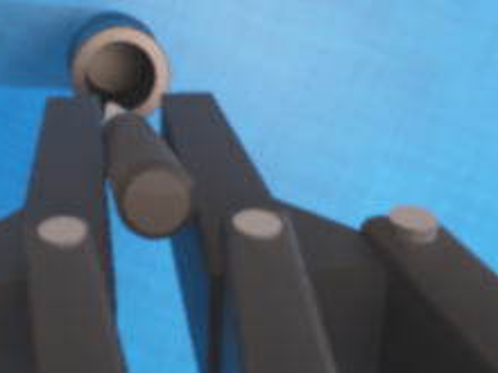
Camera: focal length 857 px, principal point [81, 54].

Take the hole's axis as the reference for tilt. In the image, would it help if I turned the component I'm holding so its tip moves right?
Yes
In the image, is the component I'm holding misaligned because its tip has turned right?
No
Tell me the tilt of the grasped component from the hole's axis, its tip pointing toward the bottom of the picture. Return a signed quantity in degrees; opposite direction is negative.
0
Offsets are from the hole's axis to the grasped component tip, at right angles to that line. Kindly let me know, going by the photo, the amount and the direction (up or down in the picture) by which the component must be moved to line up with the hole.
Up, 5 mm
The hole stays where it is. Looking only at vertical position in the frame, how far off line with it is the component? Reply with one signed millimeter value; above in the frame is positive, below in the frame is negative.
-5 mm
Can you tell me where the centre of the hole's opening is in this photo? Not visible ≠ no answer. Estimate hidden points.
[120, 76]
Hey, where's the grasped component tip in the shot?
[110, 106]
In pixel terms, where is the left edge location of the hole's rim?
[84, 76]
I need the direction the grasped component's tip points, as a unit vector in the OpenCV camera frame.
[-0.03, -0.06, 1.00]
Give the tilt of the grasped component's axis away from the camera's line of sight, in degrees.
8°
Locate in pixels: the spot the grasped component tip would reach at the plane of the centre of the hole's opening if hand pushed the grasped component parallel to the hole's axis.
[109, 100]
